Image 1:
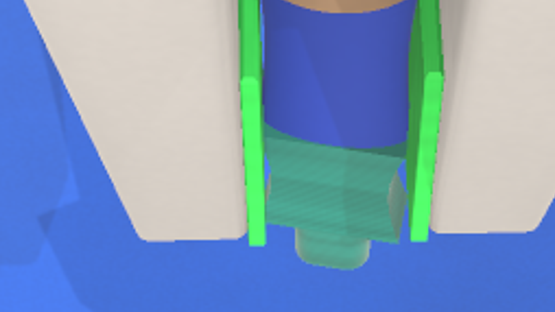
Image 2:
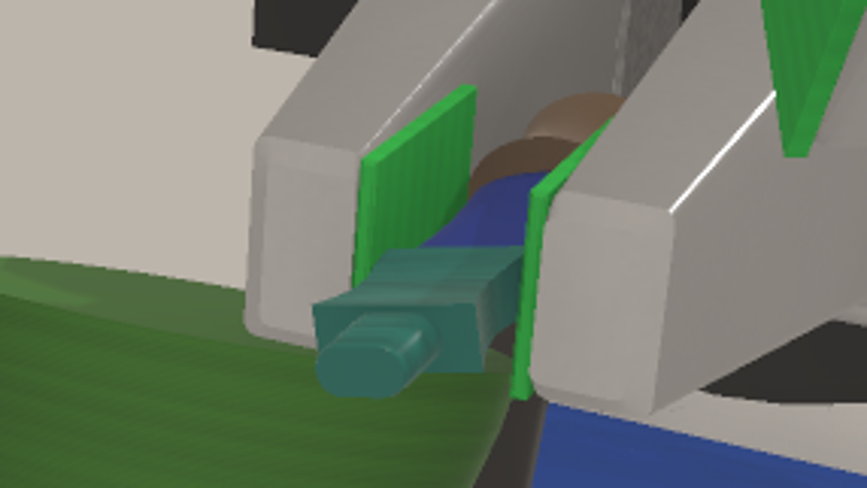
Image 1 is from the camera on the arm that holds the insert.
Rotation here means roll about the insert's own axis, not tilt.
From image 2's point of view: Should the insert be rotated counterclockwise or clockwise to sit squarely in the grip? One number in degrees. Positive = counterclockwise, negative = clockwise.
-12.2
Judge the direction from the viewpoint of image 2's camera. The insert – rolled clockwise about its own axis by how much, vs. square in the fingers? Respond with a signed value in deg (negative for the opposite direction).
-12.2
